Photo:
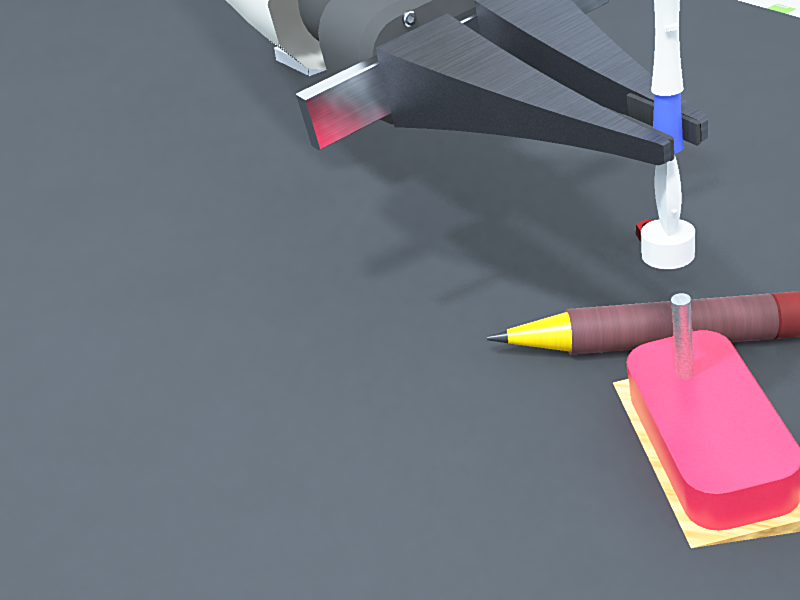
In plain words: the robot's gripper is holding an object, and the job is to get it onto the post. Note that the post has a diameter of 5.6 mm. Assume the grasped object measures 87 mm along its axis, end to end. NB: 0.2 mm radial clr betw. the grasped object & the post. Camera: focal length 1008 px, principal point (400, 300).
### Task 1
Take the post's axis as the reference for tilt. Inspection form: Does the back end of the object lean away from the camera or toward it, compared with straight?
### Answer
The back end leans 4° away from the camera.
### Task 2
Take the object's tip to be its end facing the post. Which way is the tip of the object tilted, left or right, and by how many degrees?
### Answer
Left, 3 degrees
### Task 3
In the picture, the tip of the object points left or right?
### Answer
left
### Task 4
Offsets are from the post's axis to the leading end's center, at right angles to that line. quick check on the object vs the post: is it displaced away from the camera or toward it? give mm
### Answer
away from the camera, 3.8 mm
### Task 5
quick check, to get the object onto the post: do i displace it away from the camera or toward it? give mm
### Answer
toward the camera, 3.8 mm
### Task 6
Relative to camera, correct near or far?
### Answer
Near
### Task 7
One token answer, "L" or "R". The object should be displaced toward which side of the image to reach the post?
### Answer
R
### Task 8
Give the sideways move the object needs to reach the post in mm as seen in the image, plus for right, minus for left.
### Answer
+2.8 mm
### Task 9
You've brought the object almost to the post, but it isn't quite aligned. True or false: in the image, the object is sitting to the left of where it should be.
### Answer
True
